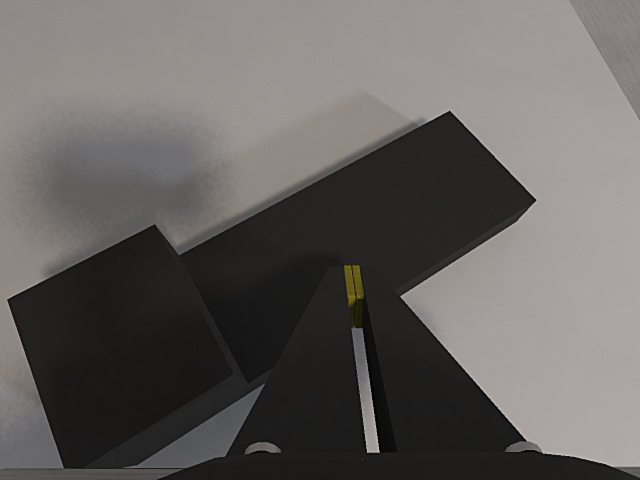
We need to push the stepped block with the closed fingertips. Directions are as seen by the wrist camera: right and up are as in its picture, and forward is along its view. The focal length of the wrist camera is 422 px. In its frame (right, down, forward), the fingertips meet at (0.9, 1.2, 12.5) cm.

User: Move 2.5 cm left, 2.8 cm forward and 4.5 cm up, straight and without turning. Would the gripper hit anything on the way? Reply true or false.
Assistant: false

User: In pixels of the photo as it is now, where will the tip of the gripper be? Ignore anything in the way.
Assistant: (275, 147)
